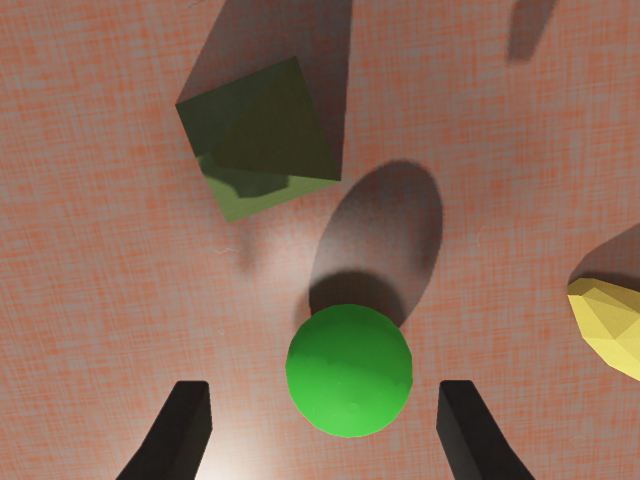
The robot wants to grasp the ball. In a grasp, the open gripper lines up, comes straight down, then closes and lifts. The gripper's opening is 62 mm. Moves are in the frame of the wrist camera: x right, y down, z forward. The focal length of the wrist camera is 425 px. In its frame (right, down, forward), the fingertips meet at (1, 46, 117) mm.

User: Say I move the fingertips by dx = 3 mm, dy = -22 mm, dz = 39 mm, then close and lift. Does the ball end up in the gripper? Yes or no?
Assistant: No

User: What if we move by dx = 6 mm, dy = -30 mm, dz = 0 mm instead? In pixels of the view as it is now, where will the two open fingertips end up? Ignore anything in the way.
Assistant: (233, 295) and (459, 295)

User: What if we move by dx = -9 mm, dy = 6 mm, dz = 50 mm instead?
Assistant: (221, 371) and (379, 371)

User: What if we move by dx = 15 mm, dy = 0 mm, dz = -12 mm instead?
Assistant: (258, 425) and (510, 424)

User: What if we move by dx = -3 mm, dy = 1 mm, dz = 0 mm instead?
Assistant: (201, 409) and (427, 409)

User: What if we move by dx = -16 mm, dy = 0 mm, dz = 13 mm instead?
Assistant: (170, 389) and (373, 388)

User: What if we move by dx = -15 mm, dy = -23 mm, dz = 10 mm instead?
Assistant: (170, 317) and (377, 316)

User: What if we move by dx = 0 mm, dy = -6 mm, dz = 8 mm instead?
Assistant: (218, 374) and (429, 374)
